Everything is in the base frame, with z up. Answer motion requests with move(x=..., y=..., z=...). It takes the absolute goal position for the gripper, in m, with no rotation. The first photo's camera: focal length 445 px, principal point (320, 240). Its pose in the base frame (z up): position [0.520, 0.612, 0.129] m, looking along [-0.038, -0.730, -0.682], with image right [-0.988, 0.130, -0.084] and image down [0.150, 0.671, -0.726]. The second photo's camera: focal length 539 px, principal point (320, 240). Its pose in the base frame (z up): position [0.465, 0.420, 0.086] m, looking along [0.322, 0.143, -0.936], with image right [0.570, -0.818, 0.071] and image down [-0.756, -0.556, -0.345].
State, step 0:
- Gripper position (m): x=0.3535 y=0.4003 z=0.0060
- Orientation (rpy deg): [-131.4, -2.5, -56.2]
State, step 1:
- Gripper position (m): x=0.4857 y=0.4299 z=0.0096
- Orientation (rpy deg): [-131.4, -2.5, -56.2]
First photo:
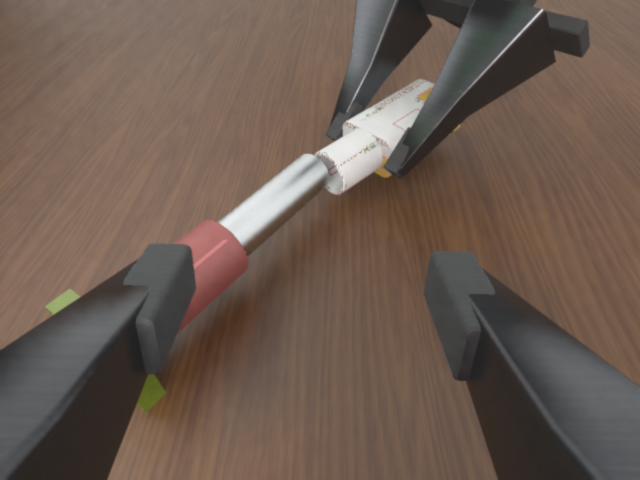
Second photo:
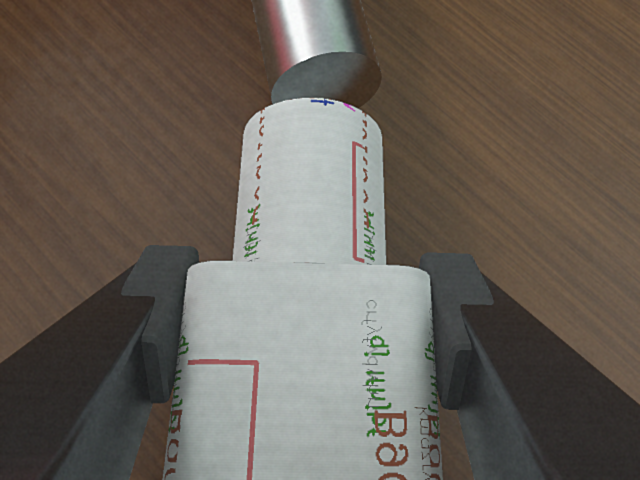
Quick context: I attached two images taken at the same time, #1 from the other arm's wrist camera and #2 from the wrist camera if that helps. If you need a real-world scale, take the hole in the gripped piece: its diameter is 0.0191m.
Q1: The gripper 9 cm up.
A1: move(x=0.4857, y=0.4299, z=0.0996)
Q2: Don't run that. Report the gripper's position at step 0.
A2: x=0.3535 y=0.4003 z=0.0060
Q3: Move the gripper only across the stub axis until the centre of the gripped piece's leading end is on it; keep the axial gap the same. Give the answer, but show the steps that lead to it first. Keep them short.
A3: Now at x=0.4857 y=0.4299 z=0.0096
Move by x=0.0023 y=-0.0022 z=0.0041
x: 0.4857 + 0.0023 = 0.4880
y: 0.4299 - 0.0022 = 0.4277
z: 0.0096 + 0.0041 = 0.0137
Answer: move(x=0.4880, y=0.4277, z=0.0137)
